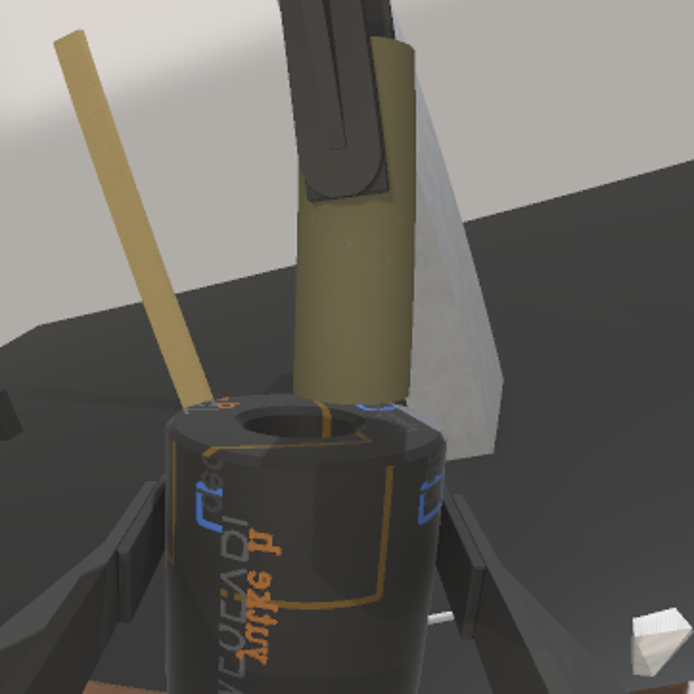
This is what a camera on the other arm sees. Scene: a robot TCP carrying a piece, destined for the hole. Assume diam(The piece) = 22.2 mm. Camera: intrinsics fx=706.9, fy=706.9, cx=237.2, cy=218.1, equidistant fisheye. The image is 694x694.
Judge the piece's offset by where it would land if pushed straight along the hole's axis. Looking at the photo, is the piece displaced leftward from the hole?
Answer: No
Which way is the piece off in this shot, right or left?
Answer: It's off to the right.
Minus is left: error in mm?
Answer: 9 mm
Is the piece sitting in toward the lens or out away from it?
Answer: in
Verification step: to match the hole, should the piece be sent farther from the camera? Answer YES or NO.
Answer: YES
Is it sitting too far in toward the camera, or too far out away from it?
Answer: Too far in toward the camera
